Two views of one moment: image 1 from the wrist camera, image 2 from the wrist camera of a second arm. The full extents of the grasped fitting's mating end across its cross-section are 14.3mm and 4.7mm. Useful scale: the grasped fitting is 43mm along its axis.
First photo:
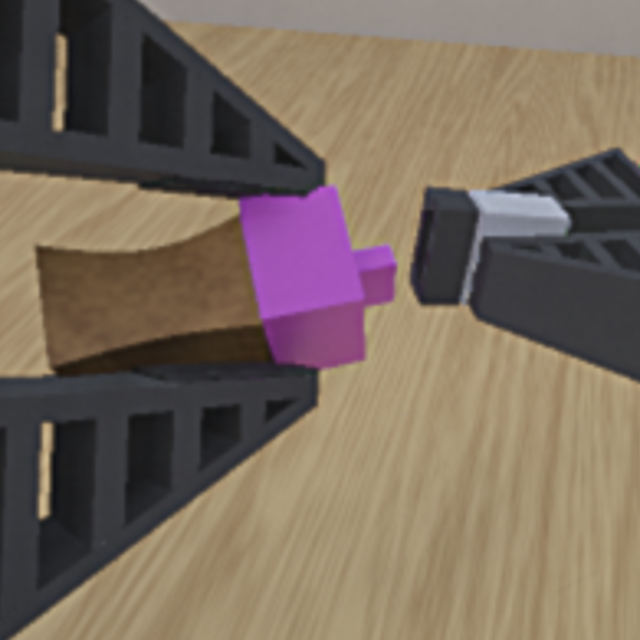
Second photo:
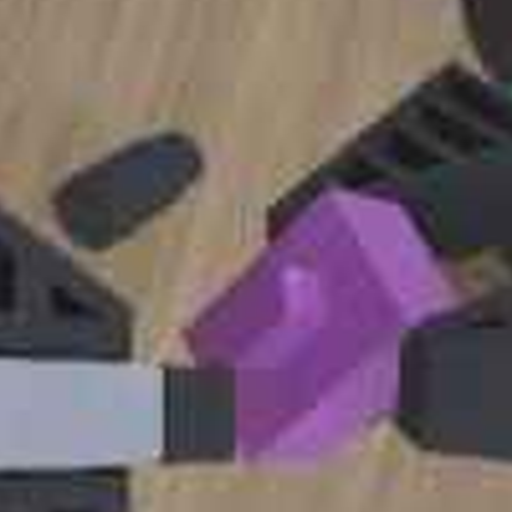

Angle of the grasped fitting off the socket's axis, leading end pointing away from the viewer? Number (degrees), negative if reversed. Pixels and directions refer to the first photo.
-7
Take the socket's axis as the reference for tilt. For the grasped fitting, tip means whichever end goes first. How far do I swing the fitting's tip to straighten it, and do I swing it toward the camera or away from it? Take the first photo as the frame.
7°, away from the camera
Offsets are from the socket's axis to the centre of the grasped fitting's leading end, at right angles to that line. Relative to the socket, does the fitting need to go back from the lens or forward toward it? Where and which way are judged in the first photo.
Back from the lens, 8.2 mm.
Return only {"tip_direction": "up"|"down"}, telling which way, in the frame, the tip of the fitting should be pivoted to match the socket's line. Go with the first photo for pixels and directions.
{"tip_direction": "down"}
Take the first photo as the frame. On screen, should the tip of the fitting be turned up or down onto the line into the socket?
down
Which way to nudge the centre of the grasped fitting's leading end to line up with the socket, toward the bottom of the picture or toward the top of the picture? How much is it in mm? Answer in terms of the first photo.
4.2 mm up
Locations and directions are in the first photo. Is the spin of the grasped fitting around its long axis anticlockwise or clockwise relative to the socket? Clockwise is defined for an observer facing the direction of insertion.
clockwise
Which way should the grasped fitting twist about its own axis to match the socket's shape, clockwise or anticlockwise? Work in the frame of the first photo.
anticlockwise
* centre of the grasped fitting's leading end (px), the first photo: (392, 271)
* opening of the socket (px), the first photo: (421, 246)
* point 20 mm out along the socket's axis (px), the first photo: (293, 238)
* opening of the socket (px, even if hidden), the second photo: (186, 414)
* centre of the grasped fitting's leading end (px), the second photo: (248, 324)
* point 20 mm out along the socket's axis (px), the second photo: (351, 415)
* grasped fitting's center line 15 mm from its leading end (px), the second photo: (340, 333)
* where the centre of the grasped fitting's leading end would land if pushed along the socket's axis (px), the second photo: (187, 320)
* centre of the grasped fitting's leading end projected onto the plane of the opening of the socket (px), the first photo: (435, 272)
